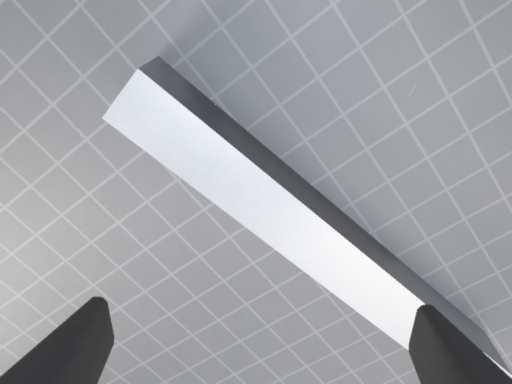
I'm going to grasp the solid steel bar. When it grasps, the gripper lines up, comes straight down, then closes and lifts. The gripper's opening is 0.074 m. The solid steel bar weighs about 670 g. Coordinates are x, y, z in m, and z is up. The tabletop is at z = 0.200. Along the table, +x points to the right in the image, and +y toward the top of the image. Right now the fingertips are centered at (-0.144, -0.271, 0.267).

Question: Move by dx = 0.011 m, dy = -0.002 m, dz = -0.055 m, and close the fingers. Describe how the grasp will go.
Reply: It swings in the fingers, since they grip too far from its center of mass.

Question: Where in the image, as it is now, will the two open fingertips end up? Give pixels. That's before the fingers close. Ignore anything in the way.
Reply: (193, 217) and (395, 221)

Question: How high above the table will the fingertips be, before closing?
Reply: 0.012 m
